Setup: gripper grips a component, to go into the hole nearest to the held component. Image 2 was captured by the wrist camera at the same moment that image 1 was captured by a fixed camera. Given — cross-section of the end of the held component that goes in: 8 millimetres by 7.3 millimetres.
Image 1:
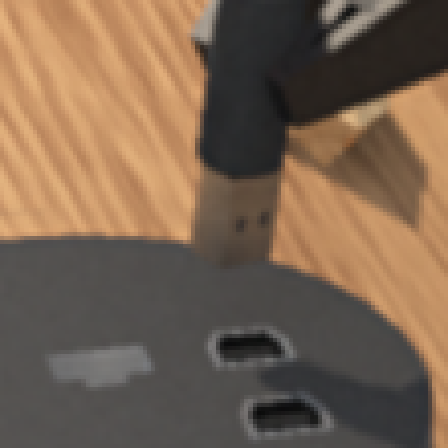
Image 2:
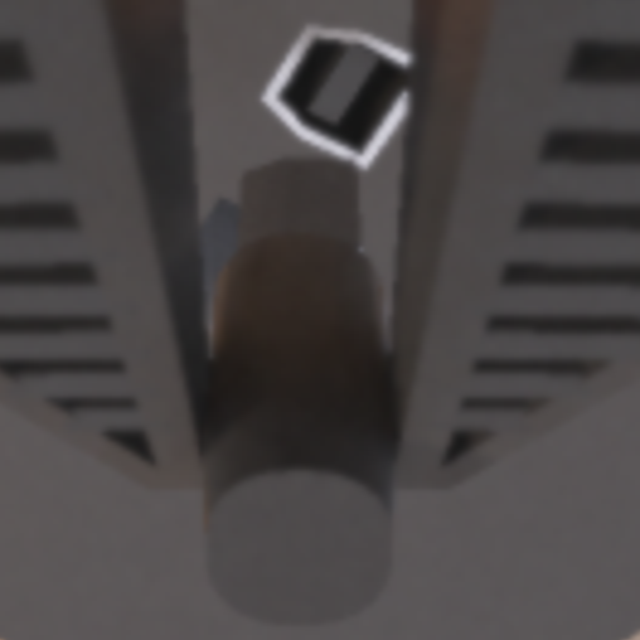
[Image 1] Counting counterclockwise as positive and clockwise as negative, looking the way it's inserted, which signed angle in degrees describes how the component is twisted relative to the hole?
28°
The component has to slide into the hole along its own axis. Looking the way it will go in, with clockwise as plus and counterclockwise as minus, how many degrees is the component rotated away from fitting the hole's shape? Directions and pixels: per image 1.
-28°
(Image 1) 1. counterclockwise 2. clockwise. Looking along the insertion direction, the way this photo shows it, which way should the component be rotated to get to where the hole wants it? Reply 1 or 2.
2
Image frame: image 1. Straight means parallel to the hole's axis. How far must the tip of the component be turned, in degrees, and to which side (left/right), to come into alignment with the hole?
8 degrees, right
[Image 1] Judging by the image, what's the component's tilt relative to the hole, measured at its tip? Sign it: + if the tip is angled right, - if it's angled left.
-8°
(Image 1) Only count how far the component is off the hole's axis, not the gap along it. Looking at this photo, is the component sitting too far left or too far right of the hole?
It's sitting too far left.
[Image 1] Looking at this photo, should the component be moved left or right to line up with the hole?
It should be moved right.
